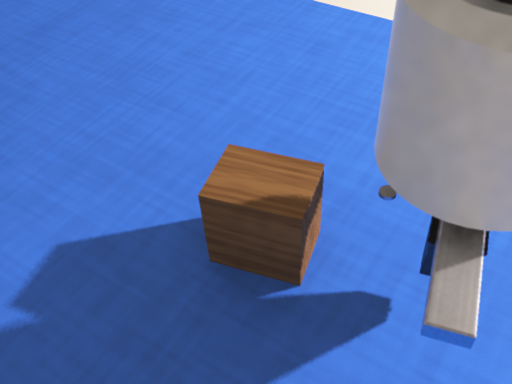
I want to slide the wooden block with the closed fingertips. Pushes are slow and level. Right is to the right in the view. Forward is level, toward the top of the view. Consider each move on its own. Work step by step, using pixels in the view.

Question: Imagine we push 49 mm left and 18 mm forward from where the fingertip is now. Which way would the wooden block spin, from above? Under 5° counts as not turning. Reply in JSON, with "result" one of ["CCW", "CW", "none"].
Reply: Center of mass: (264, 214)
Path: (437, 268) to (296, 233)
The line of the push goes through the center of mass.
That leaves almost no lever to turn it.
Answer: {"result": "none"}

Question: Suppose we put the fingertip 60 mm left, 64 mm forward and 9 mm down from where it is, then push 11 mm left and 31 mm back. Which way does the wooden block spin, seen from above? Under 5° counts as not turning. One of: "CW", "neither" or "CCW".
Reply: Center of mass: (264, 214)
Path: (268, 169) to (242, 221)
Looking along the push, its line passes 12 mm right of the center of mass.
Pushing on the right turns it counterclockwise.
Answer: CCW

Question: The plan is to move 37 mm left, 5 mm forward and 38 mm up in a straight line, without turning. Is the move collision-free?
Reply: Path of the gripper's tip: (437, 268) to (338, 185)
Height above the table: 13 mm to 51 mm
Nothing is in the way.
Answer: Yes.

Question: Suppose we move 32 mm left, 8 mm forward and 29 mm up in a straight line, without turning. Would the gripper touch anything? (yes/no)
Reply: Path of the gripper's tip: (437, 268) to (351, 198)
Height above the table: 13 mm to 42 mm
Nothing is in the way.
Answer: no
